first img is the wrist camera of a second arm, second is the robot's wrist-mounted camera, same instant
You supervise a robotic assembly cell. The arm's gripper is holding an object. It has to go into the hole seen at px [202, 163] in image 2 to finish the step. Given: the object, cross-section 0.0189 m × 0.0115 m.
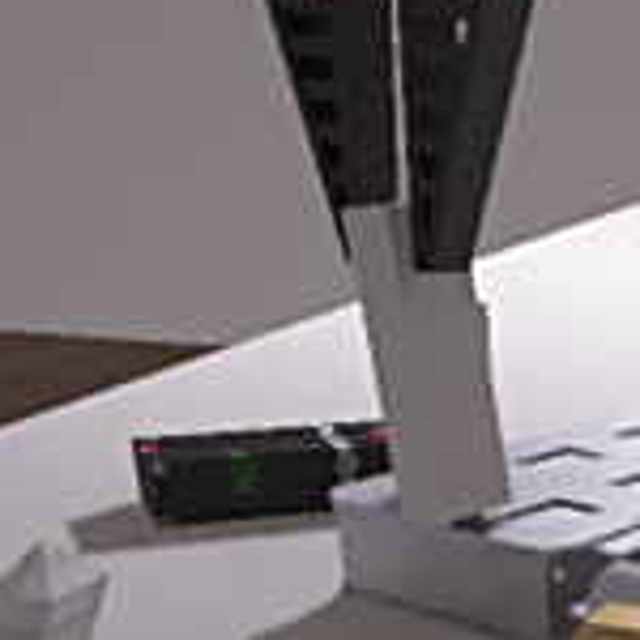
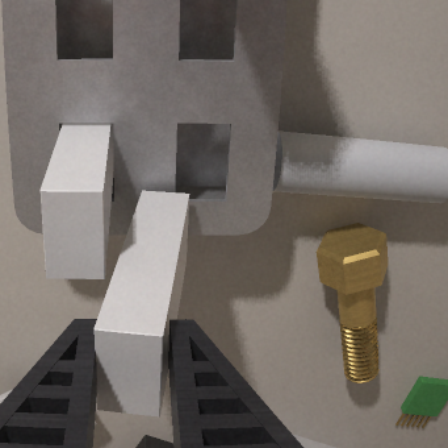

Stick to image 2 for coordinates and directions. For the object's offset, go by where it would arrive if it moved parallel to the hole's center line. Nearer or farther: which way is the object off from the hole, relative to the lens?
Farther
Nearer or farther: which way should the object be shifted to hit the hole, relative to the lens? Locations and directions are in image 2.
Nearer
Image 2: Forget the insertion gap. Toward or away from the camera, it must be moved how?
Toward the camera
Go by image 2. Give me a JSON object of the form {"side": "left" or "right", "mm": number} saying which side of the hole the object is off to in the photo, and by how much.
{"side": "left", "mm": 12}
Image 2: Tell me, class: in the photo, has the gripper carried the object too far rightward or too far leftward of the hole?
It has carried it too far leftward.
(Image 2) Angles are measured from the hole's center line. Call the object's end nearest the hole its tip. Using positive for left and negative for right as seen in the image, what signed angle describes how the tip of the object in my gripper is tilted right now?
-8.6°
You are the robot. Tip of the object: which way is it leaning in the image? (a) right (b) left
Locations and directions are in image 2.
a
